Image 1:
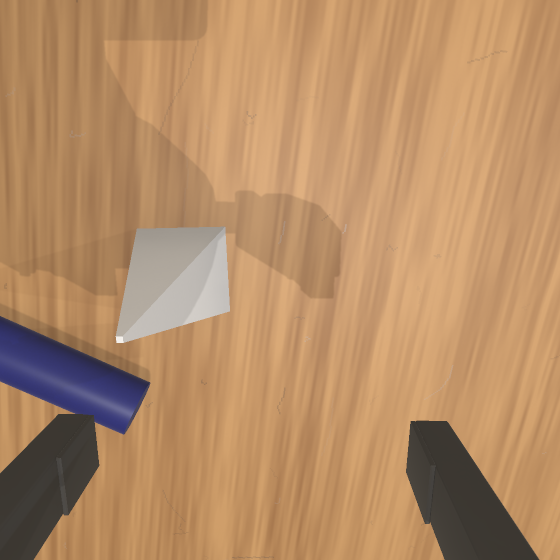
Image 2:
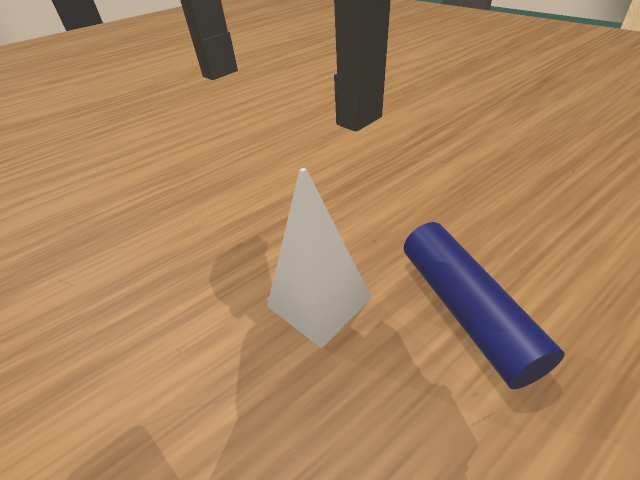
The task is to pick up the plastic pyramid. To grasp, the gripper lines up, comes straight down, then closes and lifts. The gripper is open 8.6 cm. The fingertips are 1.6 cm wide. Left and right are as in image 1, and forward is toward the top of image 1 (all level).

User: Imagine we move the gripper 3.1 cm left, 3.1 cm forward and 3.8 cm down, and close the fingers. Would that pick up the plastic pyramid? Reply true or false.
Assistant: true

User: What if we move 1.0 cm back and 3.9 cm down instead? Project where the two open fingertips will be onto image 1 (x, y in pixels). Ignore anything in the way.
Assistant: (143, 401) and (379, 405)

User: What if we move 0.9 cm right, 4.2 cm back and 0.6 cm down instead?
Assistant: (146, 545) and (422, 552)

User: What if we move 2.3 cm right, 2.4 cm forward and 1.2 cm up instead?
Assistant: (162, 382) and (525, 388)

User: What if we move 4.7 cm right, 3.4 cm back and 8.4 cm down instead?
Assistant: (275, 398) and (459, 401)

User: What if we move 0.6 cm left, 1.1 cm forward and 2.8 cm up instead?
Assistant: (9, 471) and (414, 480)

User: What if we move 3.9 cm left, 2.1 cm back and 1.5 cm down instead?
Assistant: (4, 467) and (270, 473)

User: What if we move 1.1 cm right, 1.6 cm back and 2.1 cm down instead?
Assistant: (160, 444) and (421, 450)

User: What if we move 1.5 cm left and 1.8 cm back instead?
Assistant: (53, 493) and (351, 500)
